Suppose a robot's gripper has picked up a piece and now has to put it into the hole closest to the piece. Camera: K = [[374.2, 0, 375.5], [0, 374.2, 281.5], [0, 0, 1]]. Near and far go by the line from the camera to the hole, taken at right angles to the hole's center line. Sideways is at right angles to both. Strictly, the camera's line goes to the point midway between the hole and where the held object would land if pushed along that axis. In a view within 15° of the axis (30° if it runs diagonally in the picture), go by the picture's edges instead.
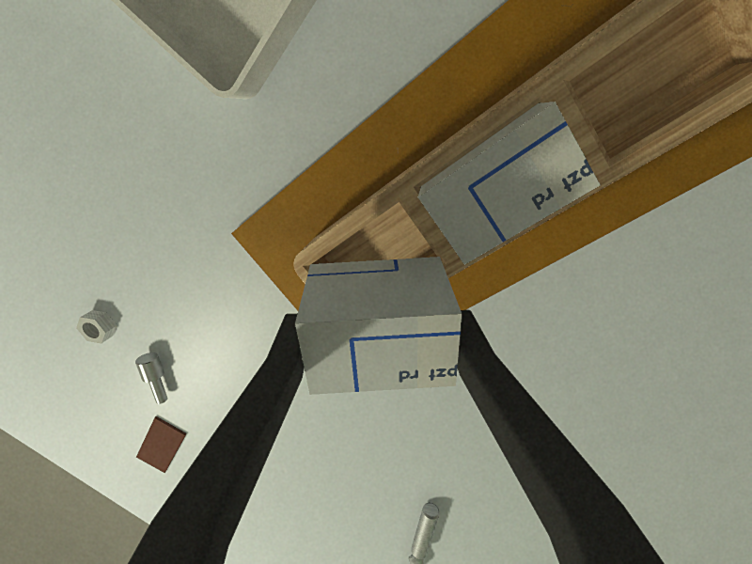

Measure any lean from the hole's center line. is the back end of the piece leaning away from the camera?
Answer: yes
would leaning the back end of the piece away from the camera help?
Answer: no
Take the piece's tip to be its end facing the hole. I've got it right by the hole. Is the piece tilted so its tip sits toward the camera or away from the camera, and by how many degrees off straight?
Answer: Tip toward the camera, 2°
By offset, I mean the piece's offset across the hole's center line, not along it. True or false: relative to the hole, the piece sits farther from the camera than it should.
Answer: True
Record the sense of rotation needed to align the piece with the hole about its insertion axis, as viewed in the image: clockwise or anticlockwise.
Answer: anticlockwise
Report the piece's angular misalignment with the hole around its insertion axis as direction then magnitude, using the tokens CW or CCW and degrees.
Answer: CW 35
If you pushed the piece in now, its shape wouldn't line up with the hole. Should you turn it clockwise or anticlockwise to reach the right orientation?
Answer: Turn it anticlockwise.
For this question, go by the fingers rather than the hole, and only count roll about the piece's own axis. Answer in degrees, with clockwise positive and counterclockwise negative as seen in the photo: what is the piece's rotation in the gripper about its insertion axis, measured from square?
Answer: -3°
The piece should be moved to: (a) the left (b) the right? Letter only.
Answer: a
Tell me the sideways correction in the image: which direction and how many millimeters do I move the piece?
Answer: Left, 7.1 mm
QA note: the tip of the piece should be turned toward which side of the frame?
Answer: Right
